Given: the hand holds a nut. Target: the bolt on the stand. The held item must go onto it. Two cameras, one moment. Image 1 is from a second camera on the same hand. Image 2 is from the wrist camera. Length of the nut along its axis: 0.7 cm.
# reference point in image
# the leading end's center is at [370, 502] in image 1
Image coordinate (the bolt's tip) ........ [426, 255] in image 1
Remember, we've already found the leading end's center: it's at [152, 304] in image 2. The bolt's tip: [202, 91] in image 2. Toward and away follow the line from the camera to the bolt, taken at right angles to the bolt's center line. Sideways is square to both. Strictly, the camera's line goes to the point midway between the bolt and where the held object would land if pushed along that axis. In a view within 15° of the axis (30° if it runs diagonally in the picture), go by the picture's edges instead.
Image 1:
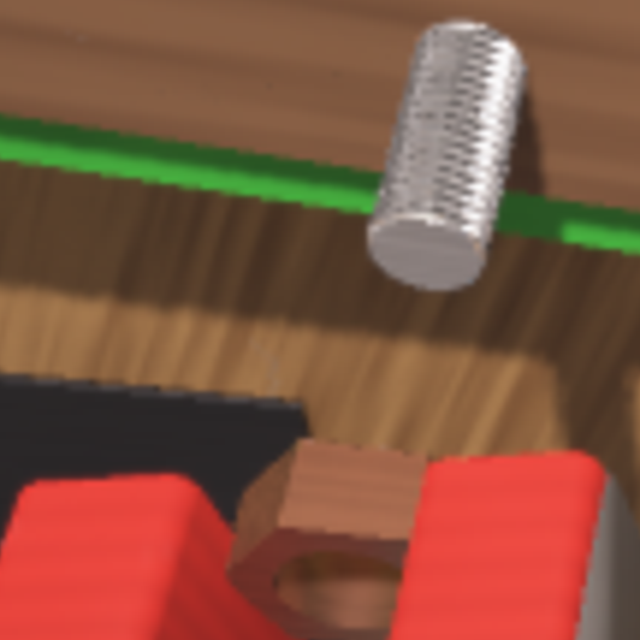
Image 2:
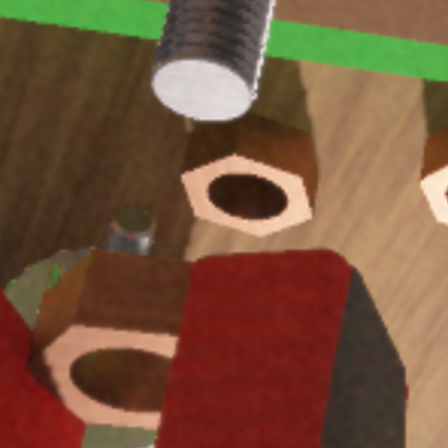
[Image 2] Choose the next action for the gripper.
It's lined up and straight, so push it straight on.
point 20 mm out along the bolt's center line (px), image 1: [372, 487]
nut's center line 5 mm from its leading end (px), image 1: [355, 567]
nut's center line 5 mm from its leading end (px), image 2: [140, 360]
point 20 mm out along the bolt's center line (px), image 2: [156, 293]
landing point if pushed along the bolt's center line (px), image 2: [201, 90]
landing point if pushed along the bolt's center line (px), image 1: [427, 256]
